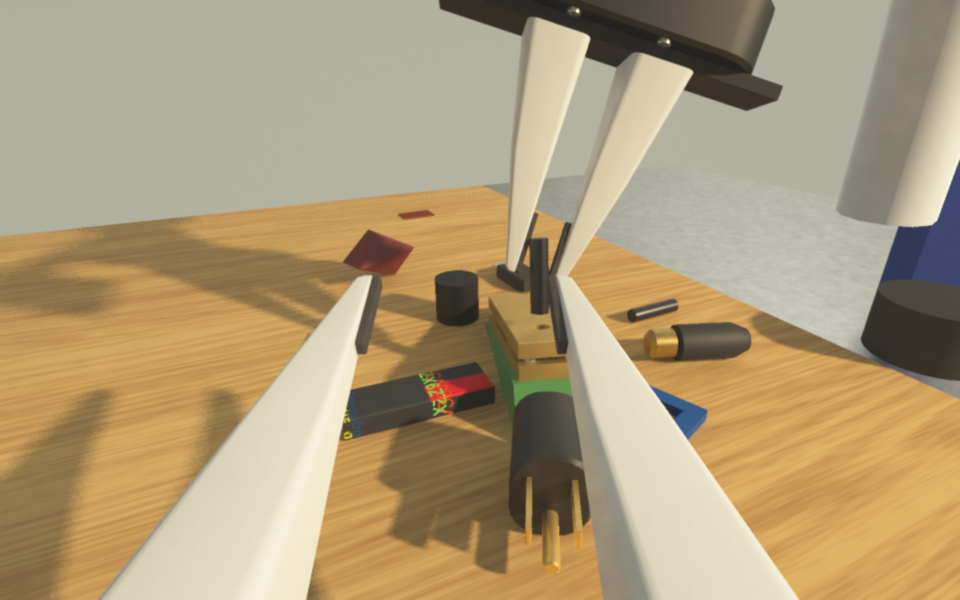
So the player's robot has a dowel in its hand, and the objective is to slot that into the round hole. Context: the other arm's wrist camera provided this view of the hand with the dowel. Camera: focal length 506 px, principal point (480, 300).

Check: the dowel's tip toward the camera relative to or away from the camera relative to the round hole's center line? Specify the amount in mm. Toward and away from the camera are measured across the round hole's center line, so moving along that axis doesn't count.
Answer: Away, 0.1 mm
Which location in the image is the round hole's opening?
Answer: (540, 326)
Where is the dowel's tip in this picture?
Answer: (539, 312)
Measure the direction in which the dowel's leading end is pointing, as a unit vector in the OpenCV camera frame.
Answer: [0.04, 0.98, 0.21]
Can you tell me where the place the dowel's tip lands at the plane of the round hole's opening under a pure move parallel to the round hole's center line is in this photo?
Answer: (540, 326)
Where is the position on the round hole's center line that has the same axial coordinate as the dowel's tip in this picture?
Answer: (539, 312)
